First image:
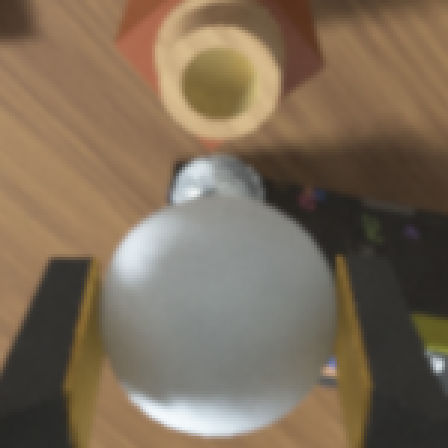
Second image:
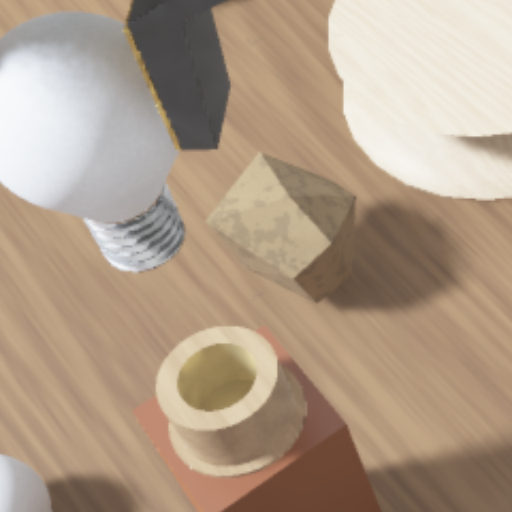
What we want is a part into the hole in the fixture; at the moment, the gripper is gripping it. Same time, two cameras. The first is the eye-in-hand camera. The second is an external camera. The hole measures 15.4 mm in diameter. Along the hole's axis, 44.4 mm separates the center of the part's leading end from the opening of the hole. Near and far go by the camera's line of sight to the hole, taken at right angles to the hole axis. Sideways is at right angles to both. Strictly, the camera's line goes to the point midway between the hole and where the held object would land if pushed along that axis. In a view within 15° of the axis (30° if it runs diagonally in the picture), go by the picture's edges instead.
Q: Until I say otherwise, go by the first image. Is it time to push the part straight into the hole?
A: Yes. It's lined up and straight, so slide it straight in.

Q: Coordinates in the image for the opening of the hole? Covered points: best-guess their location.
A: [219, 85]

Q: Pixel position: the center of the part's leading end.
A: [218, 193]

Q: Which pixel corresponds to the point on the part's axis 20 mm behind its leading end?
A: [218, 264]

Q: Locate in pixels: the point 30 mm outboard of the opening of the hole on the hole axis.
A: [218, 152]

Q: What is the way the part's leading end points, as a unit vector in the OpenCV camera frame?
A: [-0.01, -0.57, 0.82]

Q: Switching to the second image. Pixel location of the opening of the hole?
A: [217, 376]

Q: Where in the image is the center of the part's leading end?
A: [145, 240]

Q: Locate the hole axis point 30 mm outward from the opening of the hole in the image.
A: [170, 289]

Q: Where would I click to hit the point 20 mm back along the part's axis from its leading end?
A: [105, 163]

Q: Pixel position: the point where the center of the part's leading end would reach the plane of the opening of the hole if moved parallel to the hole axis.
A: [217, 376]

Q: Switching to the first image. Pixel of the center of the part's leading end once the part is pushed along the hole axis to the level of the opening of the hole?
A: [220, 85]
